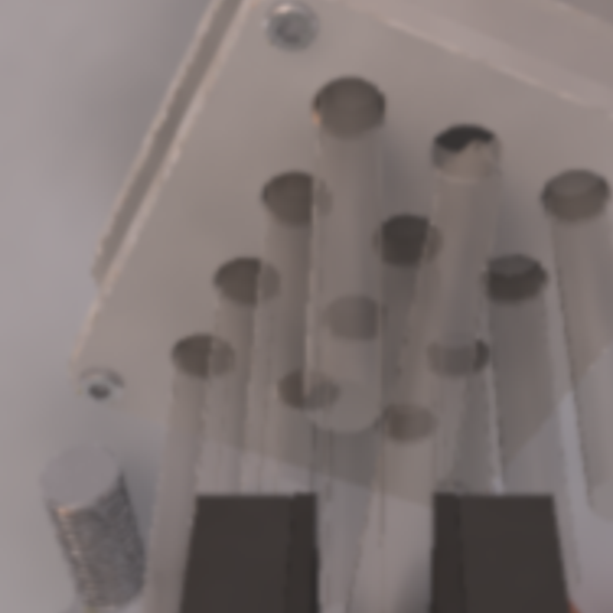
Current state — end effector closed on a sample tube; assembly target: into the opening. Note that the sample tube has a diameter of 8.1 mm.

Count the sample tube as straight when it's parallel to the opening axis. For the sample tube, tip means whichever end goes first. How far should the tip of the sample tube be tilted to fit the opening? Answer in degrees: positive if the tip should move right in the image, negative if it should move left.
-10°
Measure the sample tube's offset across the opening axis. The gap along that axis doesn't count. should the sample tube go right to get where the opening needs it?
no
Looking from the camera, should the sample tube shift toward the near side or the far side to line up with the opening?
Far side
